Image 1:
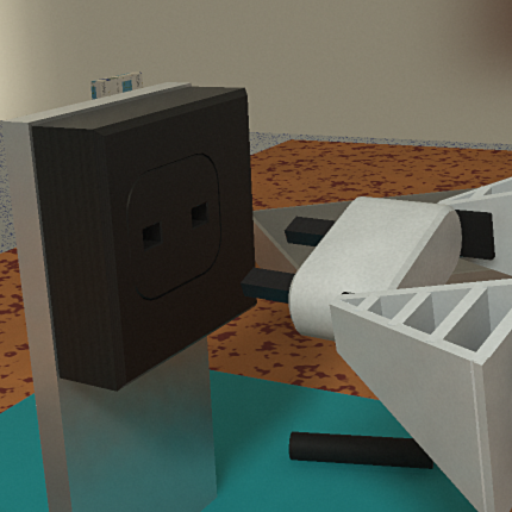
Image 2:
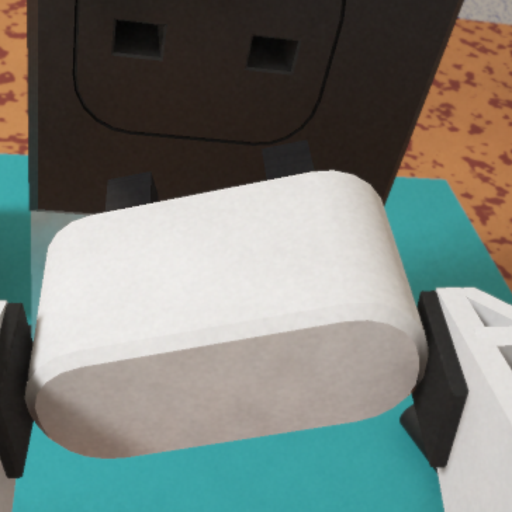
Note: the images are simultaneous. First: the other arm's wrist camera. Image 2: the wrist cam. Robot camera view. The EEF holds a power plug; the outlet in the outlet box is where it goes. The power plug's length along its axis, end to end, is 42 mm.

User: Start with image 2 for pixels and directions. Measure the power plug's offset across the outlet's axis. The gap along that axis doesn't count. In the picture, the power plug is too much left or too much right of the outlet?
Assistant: Too much left

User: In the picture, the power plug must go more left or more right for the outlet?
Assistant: More right

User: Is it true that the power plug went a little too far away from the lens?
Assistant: Yes

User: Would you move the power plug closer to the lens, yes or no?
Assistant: Yes

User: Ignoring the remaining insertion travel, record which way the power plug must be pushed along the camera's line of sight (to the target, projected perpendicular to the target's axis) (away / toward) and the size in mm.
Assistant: Toward, 3.7 mm

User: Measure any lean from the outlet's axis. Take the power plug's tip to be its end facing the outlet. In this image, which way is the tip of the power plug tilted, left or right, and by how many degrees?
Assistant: Right, 2.6 degrees

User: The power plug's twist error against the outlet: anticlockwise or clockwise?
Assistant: The twist error is anticlockwise.

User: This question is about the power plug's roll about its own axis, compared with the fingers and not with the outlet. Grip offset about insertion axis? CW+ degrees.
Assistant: -9.9°

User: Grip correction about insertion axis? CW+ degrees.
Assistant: +9.9°
